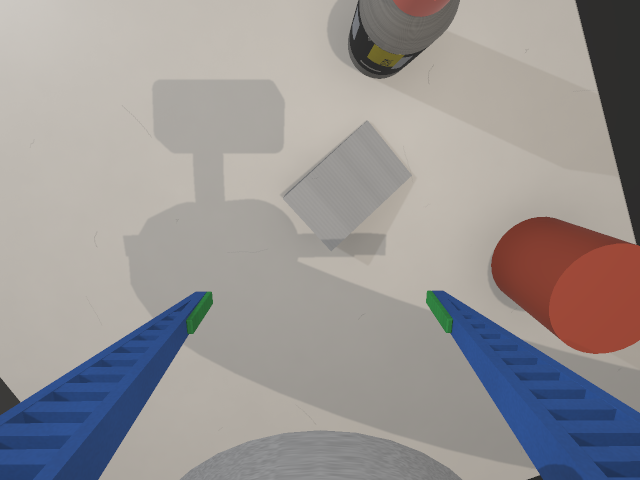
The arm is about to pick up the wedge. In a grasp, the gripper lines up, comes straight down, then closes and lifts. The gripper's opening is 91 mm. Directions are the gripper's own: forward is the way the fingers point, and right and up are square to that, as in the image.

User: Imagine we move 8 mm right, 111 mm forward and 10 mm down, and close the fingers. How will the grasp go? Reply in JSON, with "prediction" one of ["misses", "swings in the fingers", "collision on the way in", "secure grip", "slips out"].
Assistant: {"prediction": "slips out"}
